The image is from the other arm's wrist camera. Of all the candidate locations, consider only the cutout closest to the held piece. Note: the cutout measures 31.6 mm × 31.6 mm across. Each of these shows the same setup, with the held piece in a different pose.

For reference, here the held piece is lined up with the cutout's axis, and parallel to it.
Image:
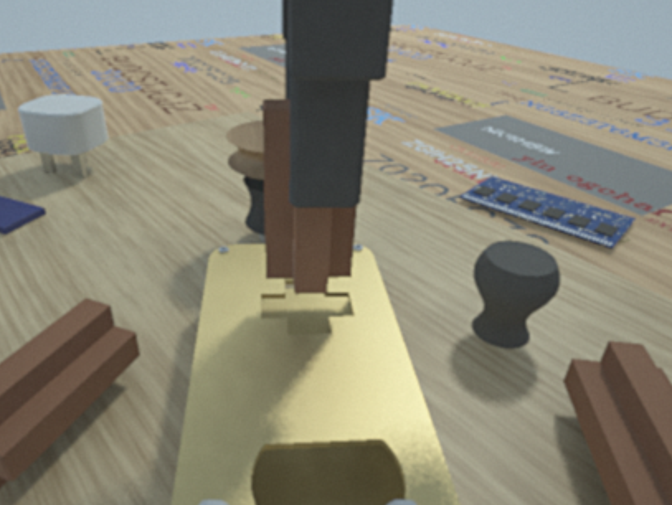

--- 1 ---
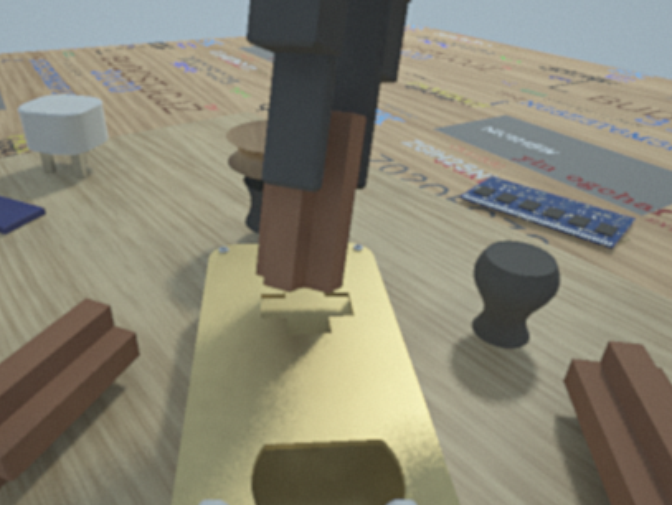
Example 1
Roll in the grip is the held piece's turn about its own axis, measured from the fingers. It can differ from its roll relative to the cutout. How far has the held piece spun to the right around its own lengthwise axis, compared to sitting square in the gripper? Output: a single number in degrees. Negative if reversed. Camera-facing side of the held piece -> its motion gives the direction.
0.0

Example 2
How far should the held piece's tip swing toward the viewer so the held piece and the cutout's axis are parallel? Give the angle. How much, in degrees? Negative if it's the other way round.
-19.5

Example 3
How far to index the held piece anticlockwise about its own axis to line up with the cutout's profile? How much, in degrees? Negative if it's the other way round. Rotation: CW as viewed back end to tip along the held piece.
34.5

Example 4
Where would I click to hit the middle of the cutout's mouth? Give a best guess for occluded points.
[306, 304]

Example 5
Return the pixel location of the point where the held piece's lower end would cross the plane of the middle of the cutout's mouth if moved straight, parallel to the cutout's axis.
[297, 308]

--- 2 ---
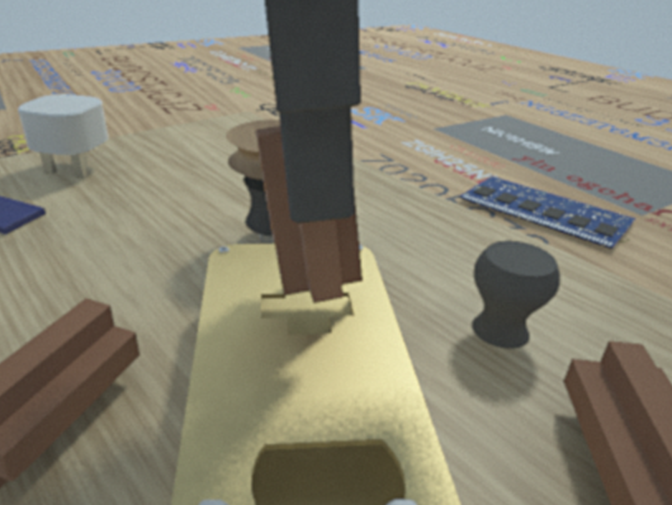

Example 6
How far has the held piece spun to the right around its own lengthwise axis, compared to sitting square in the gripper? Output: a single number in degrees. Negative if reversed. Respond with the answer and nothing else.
5.1

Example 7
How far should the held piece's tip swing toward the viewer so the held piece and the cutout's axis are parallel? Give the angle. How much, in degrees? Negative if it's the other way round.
-6.3

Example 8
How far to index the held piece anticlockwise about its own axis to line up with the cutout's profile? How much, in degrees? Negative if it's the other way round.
-4.6

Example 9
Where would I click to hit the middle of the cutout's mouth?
[306, 304]

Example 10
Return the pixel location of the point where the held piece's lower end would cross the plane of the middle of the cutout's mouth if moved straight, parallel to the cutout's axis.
[320, 294]

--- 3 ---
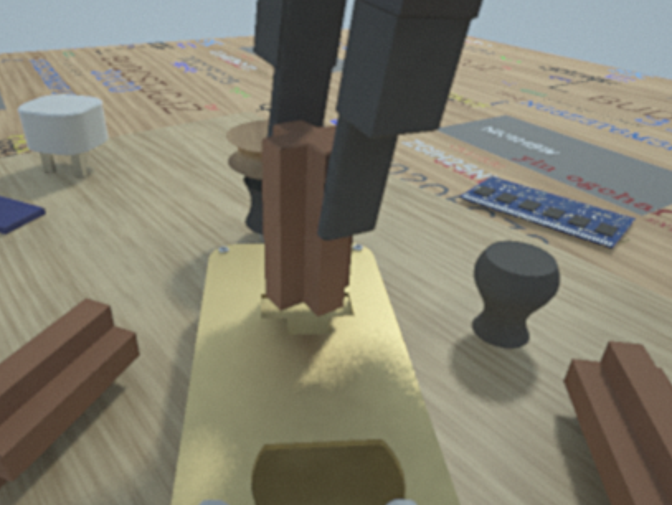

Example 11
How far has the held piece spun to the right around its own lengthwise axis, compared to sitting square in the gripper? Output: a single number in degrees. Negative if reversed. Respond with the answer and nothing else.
2.9

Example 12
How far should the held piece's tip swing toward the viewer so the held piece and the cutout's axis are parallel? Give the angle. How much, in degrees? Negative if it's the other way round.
0.0

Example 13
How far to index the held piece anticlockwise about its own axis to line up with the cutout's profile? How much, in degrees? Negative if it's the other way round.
-28.4

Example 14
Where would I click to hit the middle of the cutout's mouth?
[306, 304]

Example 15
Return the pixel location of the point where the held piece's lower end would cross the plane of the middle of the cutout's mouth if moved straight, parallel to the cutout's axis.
[307, 304]

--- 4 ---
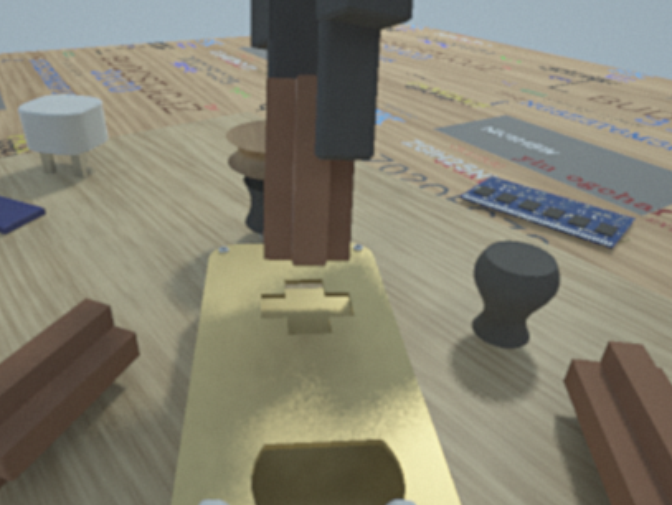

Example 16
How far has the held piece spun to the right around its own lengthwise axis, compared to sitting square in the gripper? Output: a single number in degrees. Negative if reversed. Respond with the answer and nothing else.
-24.5

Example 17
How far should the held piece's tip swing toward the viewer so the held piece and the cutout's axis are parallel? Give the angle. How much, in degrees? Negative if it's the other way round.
-20.5

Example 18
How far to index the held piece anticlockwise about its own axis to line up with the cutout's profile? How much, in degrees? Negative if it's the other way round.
0.4

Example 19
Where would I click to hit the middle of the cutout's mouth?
[306, 304]

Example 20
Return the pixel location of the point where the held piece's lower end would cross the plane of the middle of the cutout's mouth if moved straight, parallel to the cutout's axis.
[304, 304]

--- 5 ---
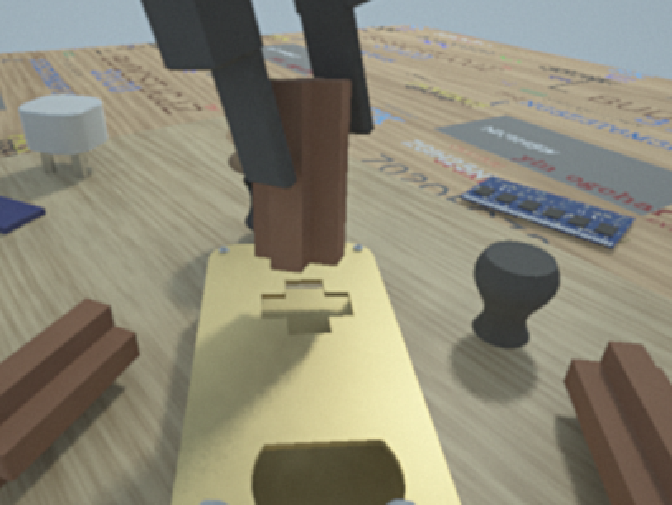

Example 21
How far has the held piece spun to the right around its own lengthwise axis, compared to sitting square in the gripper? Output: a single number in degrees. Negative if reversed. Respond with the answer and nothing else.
26.2

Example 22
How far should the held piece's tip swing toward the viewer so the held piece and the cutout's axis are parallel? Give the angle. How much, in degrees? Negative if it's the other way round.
-11.3

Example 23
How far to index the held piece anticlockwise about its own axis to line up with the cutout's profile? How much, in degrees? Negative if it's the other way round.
22.1

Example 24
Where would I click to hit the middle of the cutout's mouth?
[306, 304]

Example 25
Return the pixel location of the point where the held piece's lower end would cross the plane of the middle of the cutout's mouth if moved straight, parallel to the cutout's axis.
[299, 304]
